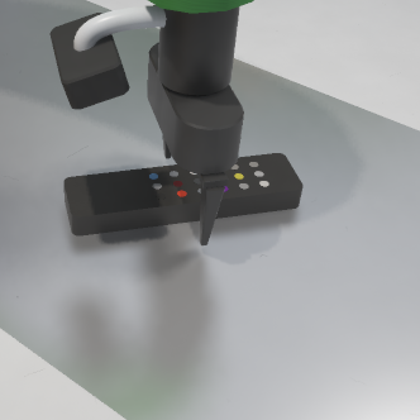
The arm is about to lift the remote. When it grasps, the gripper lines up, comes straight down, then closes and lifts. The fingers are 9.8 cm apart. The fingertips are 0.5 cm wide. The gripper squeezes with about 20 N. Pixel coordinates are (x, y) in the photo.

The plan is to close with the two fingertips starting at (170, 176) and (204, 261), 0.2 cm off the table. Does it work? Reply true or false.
true
